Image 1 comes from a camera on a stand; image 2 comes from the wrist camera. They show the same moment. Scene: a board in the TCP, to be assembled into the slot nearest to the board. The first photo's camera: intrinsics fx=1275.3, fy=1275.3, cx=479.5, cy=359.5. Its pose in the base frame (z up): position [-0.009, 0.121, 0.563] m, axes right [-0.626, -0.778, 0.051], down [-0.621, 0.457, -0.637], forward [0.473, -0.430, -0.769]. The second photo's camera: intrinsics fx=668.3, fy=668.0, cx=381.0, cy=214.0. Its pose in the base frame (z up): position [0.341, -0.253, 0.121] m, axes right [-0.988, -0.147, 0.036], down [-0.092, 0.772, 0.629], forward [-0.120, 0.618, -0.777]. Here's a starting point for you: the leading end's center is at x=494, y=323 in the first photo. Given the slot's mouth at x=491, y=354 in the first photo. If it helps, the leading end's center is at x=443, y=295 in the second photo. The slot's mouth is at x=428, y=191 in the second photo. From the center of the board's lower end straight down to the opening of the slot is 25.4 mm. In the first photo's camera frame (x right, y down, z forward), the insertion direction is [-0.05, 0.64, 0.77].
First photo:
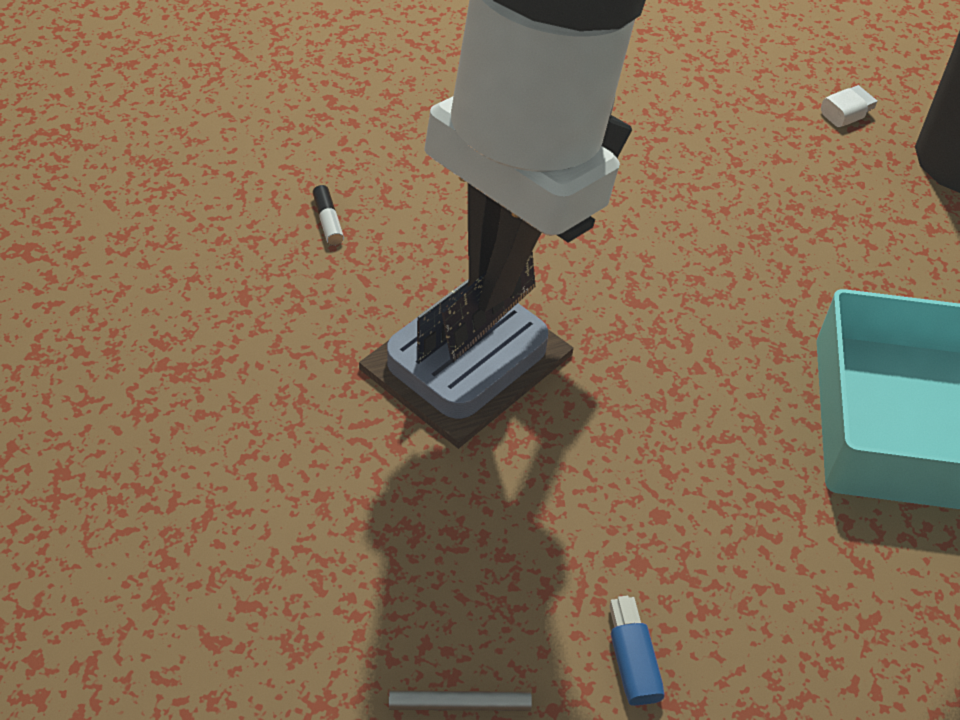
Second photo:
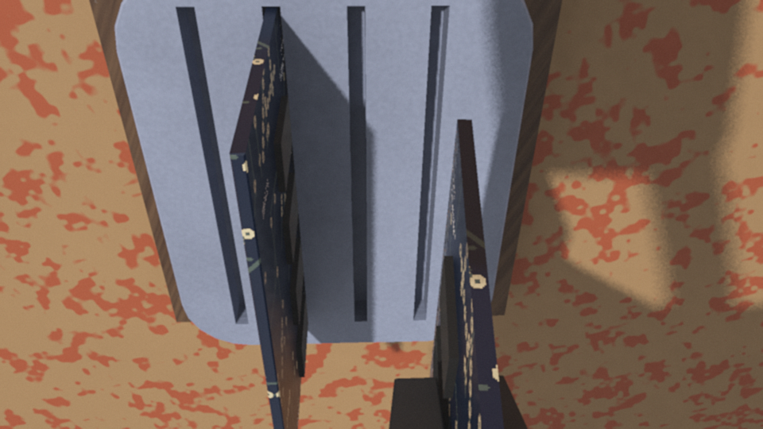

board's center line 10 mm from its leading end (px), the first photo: x=492, y=312
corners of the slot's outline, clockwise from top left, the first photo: x=447, y=386, x=529, y=321, x=533, y=324, x=450, y=389
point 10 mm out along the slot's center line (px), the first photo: x=492, y=342
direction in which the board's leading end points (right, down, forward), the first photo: [0.09, 0.59, 0.80]
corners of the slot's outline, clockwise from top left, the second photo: x=431, y=7, x=449, y=6, x=426, y=319, x=413, y=319
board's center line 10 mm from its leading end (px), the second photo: x=446, y=356
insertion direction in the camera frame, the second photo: [-0.04, -0.63, 0.78]
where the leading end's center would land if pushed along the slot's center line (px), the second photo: x=427, y=190
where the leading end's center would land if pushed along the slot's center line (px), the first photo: x=491, y=354

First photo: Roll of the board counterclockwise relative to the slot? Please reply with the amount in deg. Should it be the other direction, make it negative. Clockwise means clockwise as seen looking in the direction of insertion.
0

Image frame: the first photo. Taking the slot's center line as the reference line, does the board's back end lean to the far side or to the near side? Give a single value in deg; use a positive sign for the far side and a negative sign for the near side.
-4

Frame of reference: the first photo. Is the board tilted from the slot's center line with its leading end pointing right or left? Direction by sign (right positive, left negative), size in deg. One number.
8

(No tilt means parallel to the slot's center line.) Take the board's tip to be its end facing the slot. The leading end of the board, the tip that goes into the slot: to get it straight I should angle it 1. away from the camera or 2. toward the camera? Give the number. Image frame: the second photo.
1

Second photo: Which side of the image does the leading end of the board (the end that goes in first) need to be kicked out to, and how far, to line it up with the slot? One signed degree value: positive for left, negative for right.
5°

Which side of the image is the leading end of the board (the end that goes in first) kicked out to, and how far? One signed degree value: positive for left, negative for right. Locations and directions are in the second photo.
-5°
